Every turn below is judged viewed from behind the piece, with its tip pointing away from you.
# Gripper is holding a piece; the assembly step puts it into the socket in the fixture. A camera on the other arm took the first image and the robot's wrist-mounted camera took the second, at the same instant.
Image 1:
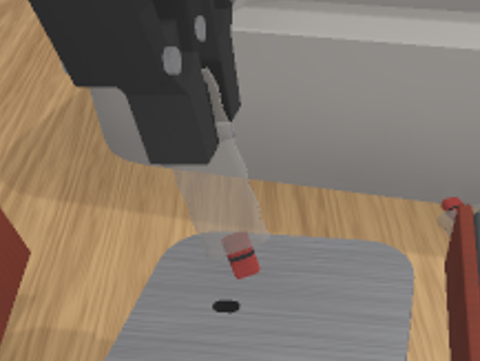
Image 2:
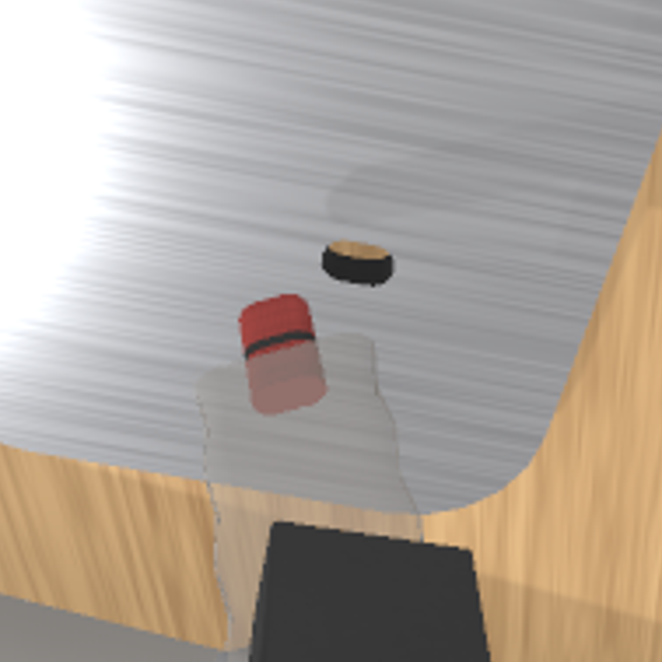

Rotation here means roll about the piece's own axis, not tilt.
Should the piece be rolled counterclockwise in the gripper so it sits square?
No
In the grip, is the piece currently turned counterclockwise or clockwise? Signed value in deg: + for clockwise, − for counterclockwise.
-24.5
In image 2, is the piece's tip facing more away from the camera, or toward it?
Away
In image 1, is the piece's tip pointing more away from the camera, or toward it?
Away
